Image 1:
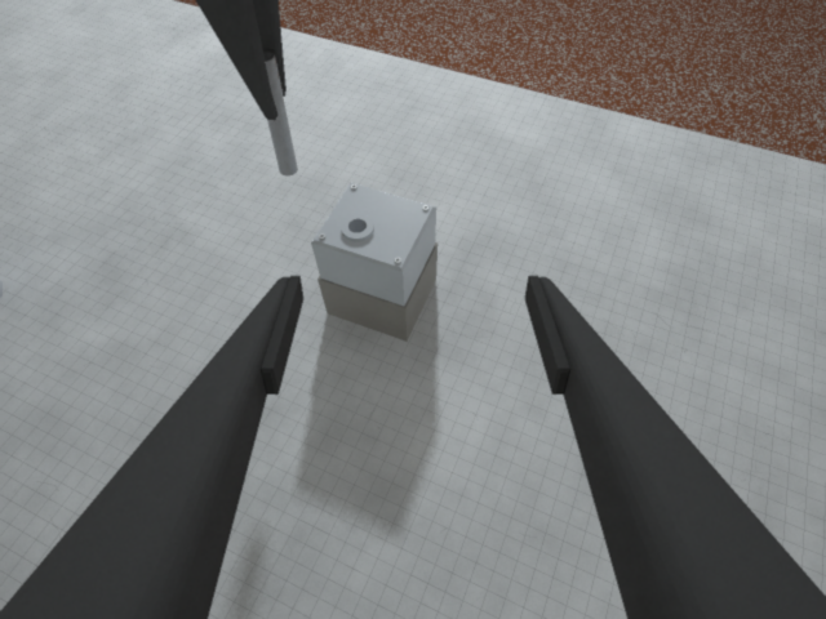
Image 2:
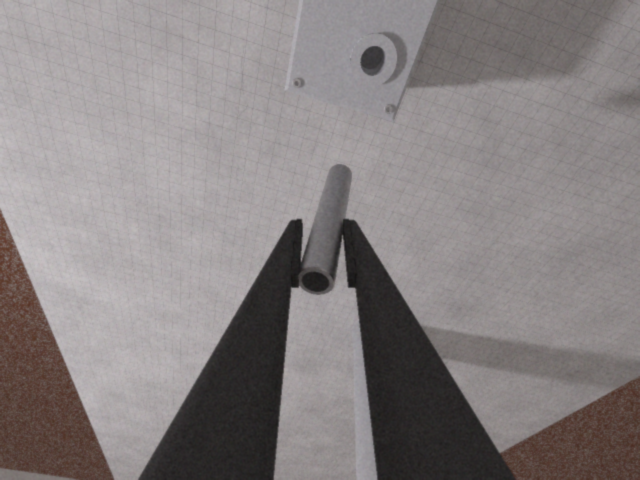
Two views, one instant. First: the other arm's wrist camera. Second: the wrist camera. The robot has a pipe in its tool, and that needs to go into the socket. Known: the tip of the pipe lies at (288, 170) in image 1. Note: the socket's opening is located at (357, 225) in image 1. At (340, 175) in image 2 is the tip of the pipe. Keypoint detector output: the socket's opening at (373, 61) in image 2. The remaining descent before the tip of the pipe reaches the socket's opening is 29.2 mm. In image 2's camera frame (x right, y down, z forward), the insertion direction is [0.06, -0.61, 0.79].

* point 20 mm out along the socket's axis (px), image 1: (354, 203)
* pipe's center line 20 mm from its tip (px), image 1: (282, 141)
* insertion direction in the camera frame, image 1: [0.02, 0.53, 0.85]
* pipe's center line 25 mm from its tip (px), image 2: (333, 203)
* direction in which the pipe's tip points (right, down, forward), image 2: [0.15, -0.60, 0.78]
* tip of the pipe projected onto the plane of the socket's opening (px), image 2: (340, 151)
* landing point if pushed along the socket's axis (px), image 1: (298, 204)
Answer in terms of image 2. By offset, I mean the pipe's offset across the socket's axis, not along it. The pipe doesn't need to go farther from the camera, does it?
No, it doesn't.
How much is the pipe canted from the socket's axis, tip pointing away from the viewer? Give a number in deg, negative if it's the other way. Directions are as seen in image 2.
+1
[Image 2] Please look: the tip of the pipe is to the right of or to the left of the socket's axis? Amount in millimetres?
21 mm left
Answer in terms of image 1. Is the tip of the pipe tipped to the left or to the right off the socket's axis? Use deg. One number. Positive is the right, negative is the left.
-2
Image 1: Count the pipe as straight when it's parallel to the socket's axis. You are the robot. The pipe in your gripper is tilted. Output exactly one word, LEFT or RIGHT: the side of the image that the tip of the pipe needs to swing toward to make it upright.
RIGHT
